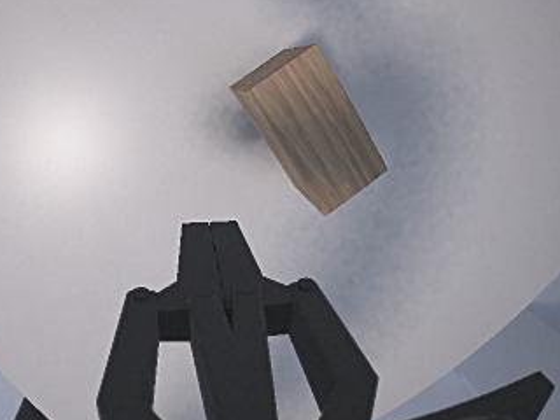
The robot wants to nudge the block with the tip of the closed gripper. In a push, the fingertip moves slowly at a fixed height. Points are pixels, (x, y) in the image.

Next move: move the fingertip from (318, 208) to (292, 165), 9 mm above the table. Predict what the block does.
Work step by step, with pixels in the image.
In the image, it goes mostly up.
The center of mass is at (303, 124). Projected to the push's height, it's at (293, 120).
The push's line passes left of the center of mass.
Pushing up, left of the center of mass, turns it clockwise.
Answer: It slides, and turns clockwise by about 15° (seen from above).
